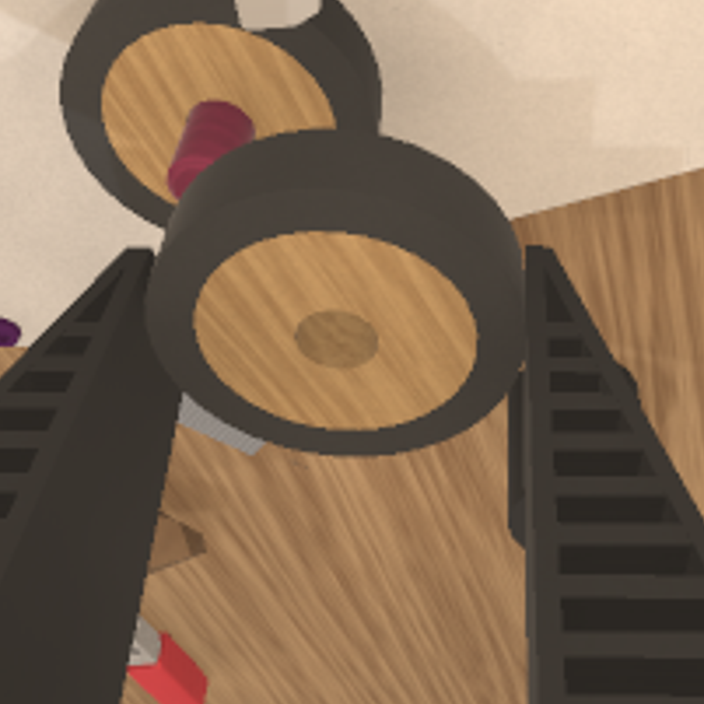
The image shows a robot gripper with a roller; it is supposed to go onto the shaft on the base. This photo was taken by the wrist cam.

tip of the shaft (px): (200, 190)
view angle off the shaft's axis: 40.1°
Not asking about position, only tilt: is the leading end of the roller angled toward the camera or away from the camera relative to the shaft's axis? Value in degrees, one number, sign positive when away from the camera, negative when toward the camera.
0.0
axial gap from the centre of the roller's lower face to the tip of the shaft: 11 mm
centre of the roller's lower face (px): (347, 273)
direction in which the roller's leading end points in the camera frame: [0.02, -0.71, 0.71]
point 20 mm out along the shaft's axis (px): (159, 311)
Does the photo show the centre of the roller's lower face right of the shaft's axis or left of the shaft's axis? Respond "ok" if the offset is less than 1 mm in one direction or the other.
right
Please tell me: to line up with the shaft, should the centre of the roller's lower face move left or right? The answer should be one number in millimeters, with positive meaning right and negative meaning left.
-18
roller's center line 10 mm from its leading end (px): (337, 338)
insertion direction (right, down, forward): [0.02, -0.71, 0.71]
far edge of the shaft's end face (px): (196, 210)
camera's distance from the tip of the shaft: 12.3 cm
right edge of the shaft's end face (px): (226, 197)
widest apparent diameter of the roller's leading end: 357 px
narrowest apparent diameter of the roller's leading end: 263 px
